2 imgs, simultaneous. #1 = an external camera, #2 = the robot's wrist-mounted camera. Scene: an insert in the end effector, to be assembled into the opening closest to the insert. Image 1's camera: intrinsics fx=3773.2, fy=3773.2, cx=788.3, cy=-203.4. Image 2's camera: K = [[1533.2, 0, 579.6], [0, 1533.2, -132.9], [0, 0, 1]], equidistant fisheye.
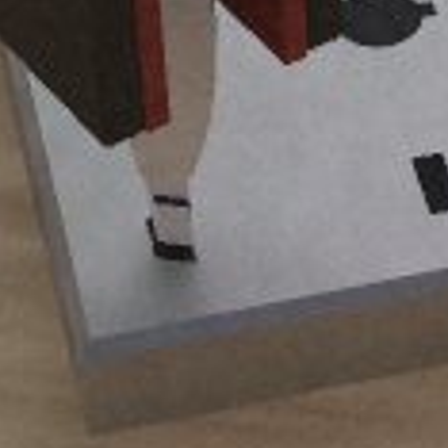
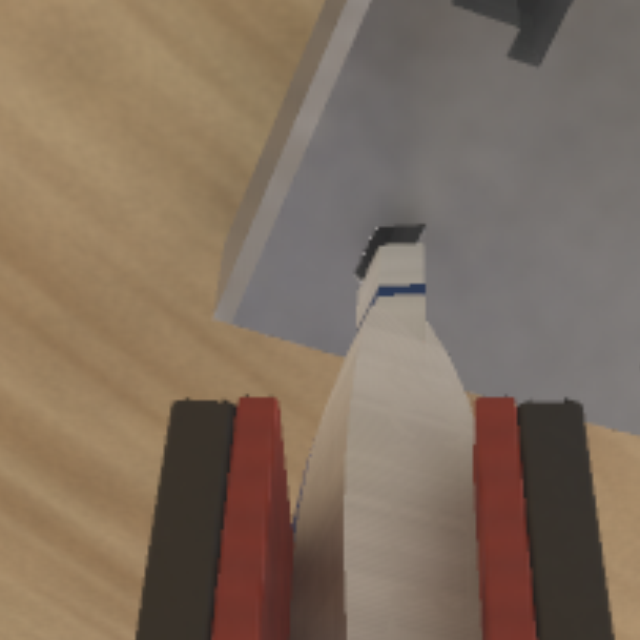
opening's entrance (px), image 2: (386, 258)
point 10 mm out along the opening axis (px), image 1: (161, 137)
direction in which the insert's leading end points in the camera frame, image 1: [-0.04, 0.79, 0.61]
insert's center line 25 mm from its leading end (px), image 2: (384, 584)
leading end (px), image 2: (387, 272)
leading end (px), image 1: (169, 221)
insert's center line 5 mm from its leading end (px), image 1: (165, 173)
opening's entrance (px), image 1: (169, 234)

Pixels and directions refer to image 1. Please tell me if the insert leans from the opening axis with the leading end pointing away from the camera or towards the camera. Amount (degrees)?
0°
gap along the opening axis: 0.0014 m
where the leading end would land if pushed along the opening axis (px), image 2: (387, 258)
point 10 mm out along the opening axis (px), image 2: (384, 366)
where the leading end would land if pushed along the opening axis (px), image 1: (170, 234)
